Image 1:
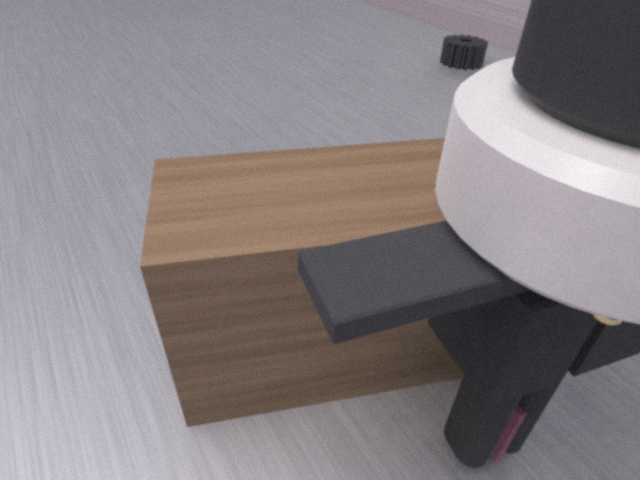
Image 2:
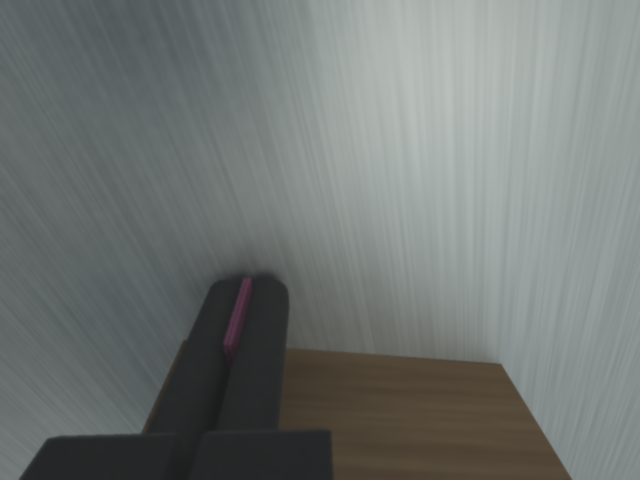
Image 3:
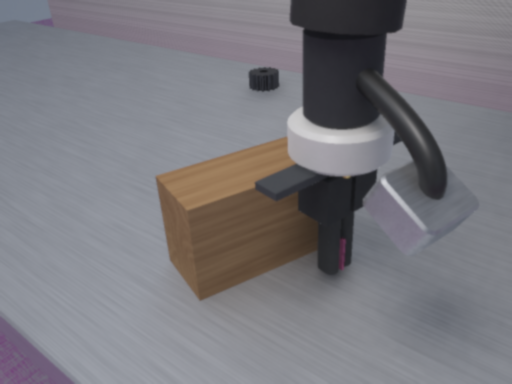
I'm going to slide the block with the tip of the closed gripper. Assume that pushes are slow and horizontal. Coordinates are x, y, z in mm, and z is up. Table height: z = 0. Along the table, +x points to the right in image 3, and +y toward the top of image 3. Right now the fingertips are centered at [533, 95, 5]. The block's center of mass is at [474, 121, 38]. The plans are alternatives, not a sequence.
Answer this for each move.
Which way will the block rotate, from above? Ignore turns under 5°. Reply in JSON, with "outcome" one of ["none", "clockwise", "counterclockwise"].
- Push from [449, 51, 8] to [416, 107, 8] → {"outcome": "clockwise"}
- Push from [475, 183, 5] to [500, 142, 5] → {"outcome": "clockwise"}
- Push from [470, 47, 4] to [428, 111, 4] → {"outcome": "clockwise"}
